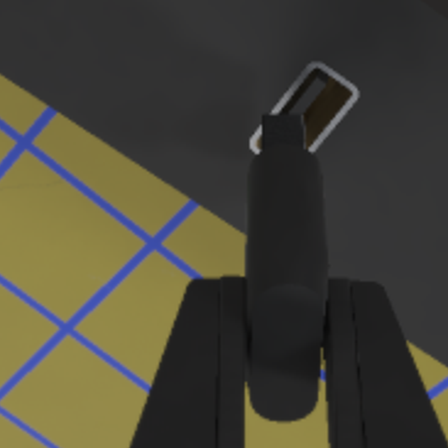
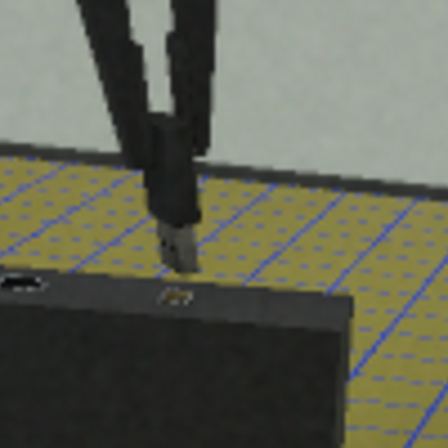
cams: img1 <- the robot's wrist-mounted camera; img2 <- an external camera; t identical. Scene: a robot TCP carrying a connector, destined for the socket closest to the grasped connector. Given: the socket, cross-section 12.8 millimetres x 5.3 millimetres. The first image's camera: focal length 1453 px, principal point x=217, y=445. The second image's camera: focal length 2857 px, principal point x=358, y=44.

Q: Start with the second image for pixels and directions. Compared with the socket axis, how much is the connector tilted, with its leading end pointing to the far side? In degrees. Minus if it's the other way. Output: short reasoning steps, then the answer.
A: If it were straight, the connector would be seen about 78° from end-on
It's seen about 72° from end-on
Its rear end leans 78 - 72 = 6° to the near side, so its leading end points to the far side
Answer: 6
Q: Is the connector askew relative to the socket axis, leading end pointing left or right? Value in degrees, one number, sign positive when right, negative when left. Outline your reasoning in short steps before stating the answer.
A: Leading end at x=179, y=267
30 mm back along its center line: x=165, y=140
If it were straight, that would be at x=188, y=136
The difference has a component of 22.1 px left
At about 4.49 px/mm, that's 22.1 / 4.49 = 4.9 mm
Its rear end leans asin(4.9 / 30) = 9° that way, so its leading end points right
Answer: 9
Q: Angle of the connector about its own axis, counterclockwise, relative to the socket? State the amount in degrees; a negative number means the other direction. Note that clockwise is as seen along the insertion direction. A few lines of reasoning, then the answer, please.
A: Across its leading end, its midline runs from x=170, y=270 to x=189, y=265
Matched to the socket, that would run from x=170, y=268 to x=189, y=267
So it's rolled about 31° counterclockwise
Answer: 31
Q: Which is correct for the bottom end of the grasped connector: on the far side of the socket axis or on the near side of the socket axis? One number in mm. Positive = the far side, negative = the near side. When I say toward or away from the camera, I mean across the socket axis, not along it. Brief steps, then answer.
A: The second image: leading end at x=179, y=267, socket at x=176, y=297
The first image: leading end at x=280, y=161, socket at x=302, y=119
Let g be the gap along the axis, d the offset away from the second image's camera, and s the offset to the right in the second image
s ≈ 0.4 mm
In the second image it looks 6.6 mm out along the axis: 0.97 g + 0.22 d = 6.6
In the first image it looks 5.1 mm out along the axis: 0.52 g + 0.84 d - 0.16 s = 5.1
Solving: g = 6.3 mm, d = 2.3 mm
Answer: 2.3
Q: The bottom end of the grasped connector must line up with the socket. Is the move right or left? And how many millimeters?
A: 0.4 mm left
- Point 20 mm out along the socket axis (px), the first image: x=269, y=219
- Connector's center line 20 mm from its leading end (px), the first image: x=283, y=265
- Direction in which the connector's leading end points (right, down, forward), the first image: [0.02, -0.66, 0.75]
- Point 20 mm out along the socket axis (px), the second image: x=181, y=209
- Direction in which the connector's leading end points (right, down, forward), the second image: [0.09, 0.97, 0.24]
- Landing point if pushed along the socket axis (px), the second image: x=178, y=294
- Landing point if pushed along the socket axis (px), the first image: x=290, y=132
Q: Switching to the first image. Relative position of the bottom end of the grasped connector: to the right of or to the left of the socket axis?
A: Left
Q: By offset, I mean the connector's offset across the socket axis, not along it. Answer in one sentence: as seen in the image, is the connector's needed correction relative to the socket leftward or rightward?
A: Its needed correction is rightward.
